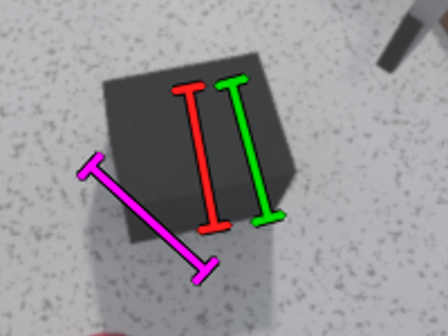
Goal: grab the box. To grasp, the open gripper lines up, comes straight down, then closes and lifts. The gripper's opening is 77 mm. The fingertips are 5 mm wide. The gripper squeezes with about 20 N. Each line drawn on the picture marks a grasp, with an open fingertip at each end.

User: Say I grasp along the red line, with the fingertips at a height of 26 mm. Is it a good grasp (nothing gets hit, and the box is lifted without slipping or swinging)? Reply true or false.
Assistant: true
